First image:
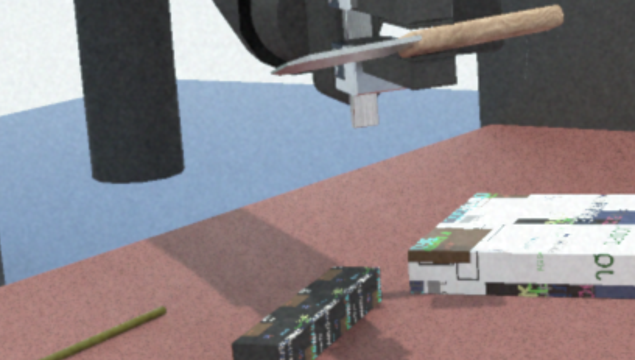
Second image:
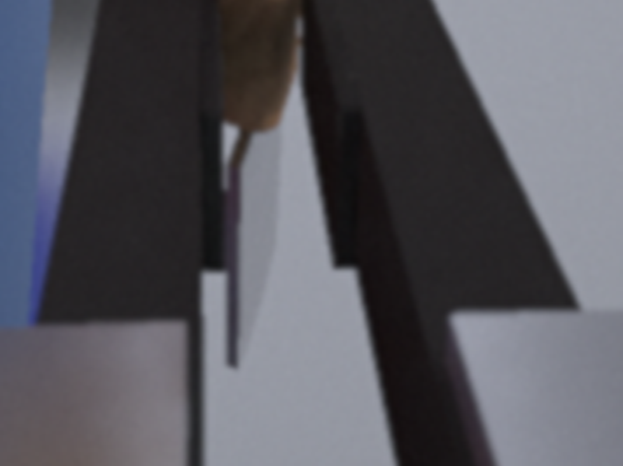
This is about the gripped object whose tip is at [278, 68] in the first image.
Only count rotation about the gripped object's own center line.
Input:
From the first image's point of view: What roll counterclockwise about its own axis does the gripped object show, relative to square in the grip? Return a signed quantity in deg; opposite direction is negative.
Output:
18.6
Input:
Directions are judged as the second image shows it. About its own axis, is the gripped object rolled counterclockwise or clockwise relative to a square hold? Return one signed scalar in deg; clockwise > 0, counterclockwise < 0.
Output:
18.6
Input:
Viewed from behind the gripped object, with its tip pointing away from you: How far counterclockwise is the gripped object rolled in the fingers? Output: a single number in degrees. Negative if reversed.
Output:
-18.6
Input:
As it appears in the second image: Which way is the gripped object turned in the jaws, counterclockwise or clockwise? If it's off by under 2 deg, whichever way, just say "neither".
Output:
Clockwise
